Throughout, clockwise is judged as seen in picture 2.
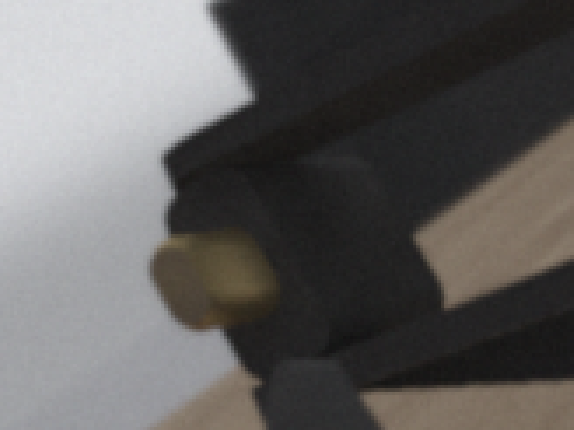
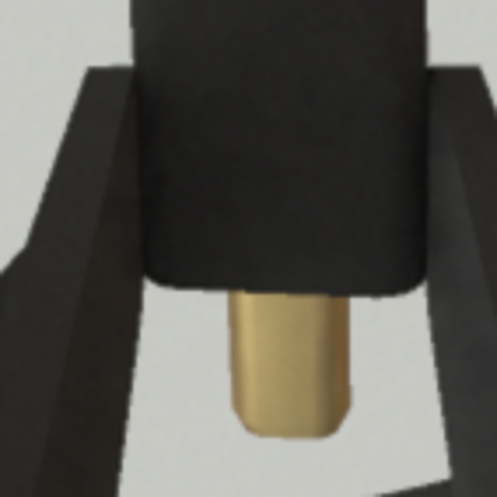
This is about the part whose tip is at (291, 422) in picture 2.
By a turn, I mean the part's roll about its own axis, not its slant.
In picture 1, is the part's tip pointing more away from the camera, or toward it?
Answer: toward
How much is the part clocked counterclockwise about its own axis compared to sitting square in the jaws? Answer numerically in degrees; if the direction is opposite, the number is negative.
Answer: -8
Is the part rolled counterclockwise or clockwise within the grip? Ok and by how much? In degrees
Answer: clockwise, 8 degrees
